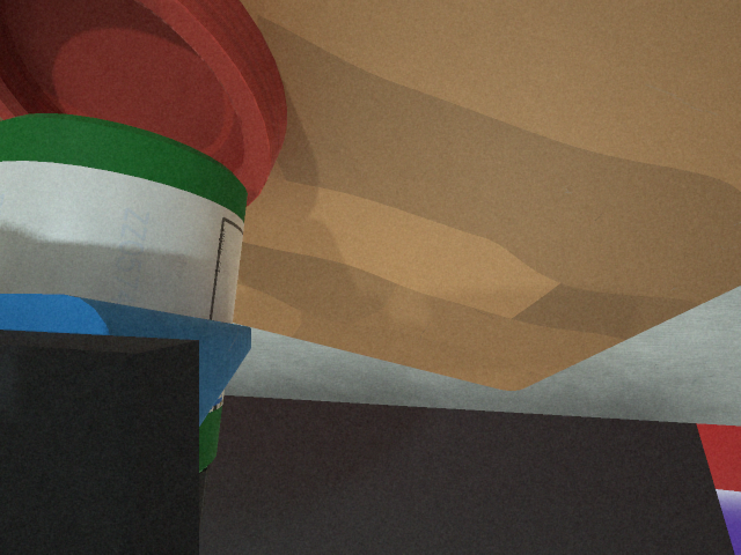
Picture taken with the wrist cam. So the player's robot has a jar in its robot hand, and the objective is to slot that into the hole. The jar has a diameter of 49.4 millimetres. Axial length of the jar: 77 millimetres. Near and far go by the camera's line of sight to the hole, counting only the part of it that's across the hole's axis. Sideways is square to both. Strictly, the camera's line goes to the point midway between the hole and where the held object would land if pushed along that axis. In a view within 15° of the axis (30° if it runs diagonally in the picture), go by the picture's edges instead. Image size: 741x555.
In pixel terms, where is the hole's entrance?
(121,116)
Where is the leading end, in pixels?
(137,168)
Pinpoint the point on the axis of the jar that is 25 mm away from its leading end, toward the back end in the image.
(120,275)
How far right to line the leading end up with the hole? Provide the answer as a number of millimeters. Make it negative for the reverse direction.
-8.7
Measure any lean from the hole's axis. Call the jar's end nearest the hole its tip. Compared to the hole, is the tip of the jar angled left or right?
Left.
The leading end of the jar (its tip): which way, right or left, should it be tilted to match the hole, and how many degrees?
Right, 22.0°
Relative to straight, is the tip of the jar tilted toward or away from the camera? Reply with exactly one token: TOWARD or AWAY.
TOWARD
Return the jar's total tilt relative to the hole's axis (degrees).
25.8°
